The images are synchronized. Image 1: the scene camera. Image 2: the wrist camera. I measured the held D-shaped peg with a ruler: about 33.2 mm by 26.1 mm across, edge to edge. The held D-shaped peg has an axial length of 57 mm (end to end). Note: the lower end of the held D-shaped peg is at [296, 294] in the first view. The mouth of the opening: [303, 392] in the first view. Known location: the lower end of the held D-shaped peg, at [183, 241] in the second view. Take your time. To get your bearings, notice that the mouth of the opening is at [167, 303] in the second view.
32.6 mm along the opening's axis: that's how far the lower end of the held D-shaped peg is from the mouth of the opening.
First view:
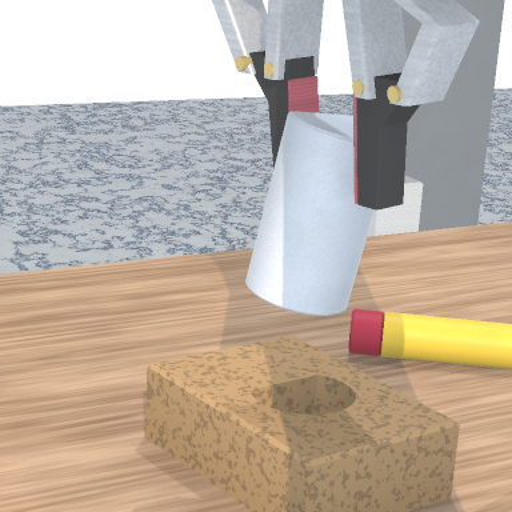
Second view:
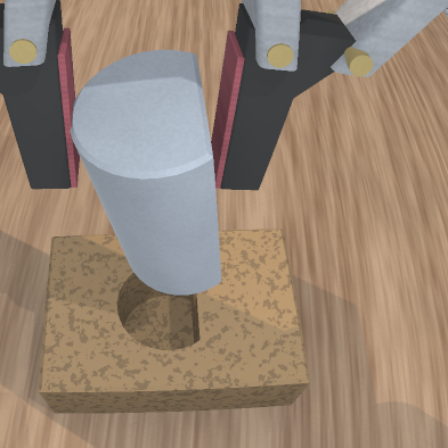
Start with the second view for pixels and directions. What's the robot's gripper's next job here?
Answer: Swing the held D-shaped peg's top 7 degrees right and 8 degrees to the far side, pivoting on its tip. Move the held D-shaped peg 4 mm left and 3 mm to the near side. Then slide it straight in.
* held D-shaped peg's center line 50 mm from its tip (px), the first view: [336, 145]
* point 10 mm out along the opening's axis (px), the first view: [305, 364]
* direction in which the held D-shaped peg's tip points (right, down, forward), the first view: [-0.27, 0.89, 0.36]
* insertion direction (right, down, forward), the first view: [-0.09, 0.93, 0.36]
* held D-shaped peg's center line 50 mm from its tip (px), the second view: [159, 127]
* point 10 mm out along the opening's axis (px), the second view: [167, 288]
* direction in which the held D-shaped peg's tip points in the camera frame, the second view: [0.20, 0.39, 0.90]
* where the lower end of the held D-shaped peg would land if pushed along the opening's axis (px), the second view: [180, 296]
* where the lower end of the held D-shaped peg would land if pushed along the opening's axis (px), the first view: [288, 389]
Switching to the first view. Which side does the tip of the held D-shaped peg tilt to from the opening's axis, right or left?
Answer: left
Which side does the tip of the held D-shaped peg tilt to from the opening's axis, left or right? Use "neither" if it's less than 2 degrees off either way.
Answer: left
